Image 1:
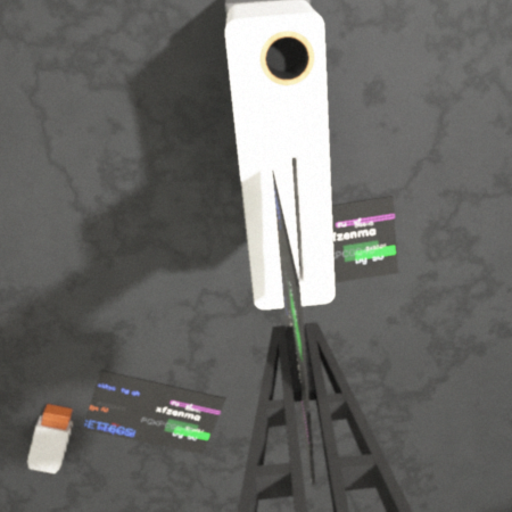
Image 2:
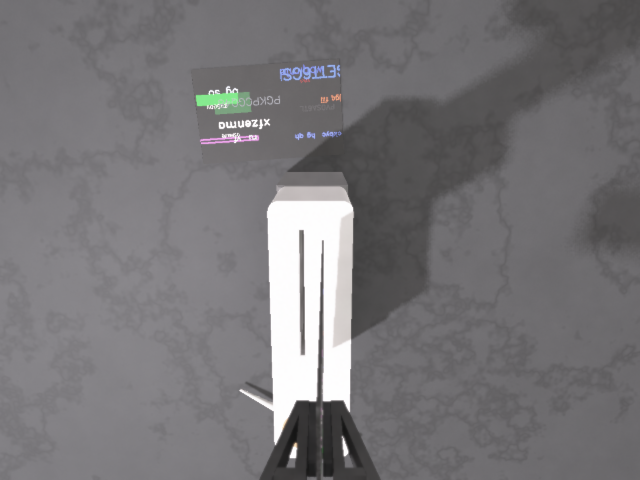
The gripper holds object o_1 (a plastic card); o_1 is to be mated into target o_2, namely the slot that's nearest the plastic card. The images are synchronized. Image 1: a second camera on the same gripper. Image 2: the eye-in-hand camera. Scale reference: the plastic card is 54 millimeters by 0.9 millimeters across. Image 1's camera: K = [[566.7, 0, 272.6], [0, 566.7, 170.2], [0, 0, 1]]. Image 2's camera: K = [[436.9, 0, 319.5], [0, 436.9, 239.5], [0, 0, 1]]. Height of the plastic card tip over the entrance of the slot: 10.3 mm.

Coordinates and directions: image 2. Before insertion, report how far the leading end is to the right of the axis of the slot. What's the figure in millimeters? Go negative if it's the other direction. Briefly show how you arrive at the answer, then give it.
Leading end at [322, 305], slot at [302, 295]
Gap along the axis ≈ 10.3 mm
Pushed straight in, it lands at [322, 295]
Its miss has a component of 20.4 px to the right
Scale that way ≈ 2.45 px/mm
Offset = 20.4 / 2.45 = 8.3 mm
Answer: 8.3
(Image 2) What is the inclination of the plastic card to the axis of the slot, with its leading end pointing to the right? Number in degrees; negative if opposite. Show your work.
Leading end at [322, 305]
50 mm back along its center line: [321, 393]
If it were straight, that would be at [323, 378]
The difference has a component of 2.1 px to the left
At about 3.62 px/mm, that's 2.1 / 3.62 = 0.6 mm
Its rear end leans asin(0.6 / 50) = 1° that way, so its leading end points to the right
Answer: 1
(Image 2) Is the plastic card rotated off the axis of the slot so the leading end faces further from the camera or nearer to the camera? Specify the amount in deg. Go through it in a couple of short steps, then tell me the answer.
Leading end at [322, 305]
50 mm back along its center line: [321, 393]
If it were straight, that would be at [323, 378]
The difference has a component of 15.8 px further from the camera
At about 3.19 px/mm, that's 15.8 / 3.19 = 5.0 mm
Its rear end leans asin(5.0 / 50) = 6° that way, so its leading end points nearer to the camera
Answer: 6° nearer
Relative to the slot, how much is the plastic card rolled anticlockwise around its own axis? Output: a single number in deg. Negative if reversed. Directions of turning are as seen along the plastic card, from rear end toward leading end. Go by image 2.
0
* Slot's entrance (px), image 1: [298, 223]
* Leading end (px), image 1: [278, 238]
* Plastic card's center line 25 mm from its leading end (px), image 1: [284, 269]
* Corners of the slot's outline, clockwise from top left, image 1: [291, 158], [296, 158], [304, 281], [299, 282]
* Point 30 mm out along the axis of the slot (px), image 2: [298, 328]
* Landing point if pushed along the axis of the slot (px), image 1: [276, 225]
